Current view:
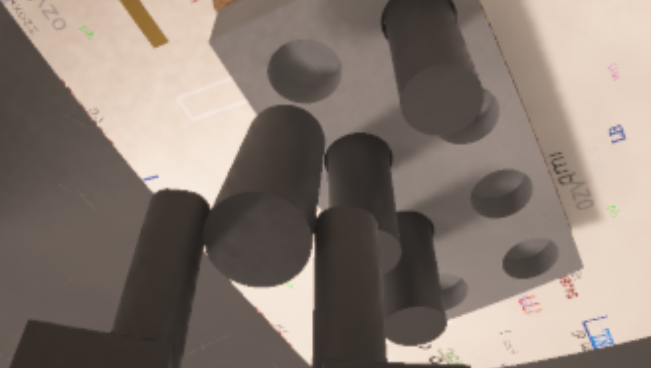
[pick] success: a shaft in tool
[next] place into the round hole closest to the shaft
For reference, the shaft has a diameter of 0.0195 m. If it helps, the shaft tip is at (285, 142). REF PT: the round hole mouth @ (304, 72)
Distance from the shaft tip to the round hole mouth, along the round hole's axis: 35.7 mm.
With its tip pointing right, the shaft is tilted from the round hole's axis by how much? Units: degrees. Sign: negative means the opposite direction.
3.8
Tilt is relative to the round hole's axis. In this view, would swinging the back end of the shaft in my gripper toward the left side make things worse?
Yes
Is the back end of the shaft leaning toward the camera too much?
Yes
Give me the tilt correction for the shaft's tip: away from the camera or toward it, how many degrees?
Toward the camera, 16.3°
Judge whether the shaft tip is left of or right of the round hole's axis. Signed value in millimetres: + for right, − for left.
-4
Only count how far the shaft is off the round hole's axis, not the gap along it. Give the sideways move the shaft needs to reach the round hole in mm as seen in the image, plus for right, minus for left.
+4 mm
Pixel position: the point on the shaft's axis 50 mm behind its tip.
(259, 235)
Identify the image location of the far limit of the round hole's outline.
(302, 103)
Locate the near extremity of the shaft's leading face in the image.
(288, 104)
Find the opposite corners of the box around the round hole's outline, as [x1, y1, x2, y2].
[267, 39, 342, 103]
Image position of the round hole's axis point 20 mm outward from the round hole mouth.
(303, 110)
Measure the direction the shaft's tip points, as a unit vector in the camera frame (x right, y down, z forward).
[0.09, -0.18, 0.98]
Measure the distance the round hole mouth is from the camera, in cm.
20.2 cm
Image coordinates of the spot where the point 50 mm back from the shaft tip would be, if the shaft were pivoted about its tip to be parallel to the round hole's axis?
(274, 295)
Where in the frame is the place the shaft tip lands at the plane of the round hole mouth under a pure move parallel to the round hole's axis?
(290, 69)
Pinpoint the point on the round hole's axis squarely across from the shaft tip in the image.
(302, 145)
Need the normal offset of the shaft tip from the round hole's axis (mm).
4 mm
